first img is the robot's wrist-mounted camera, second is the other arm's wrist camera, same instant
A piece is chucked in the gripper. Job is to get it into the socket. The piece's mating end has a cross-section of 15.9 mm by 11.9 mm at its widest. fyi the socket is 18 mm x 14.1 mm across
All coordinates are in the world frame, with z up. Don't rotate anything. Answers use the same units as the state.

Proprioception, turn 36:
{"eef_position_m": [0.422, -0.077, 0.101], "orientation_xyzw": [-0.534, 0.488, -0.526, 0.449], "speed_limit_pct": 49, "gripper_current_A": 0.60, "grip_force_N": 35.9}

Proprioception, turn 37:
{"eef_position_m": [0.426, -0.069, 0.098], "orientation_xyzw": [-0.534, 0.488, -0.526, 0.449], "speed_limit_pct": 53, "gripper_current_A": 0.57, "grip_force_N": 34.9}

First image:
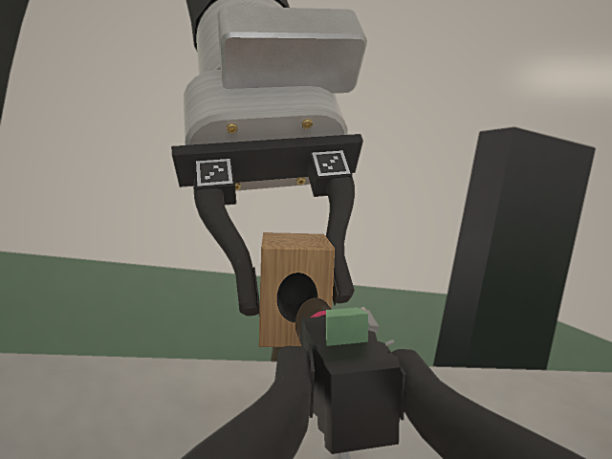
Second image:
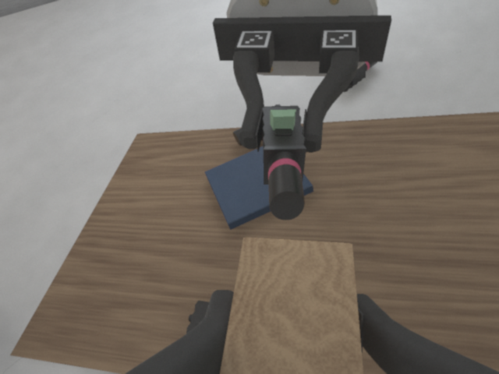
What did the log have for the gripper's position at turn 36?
[0.422, -0.077, 0.101]
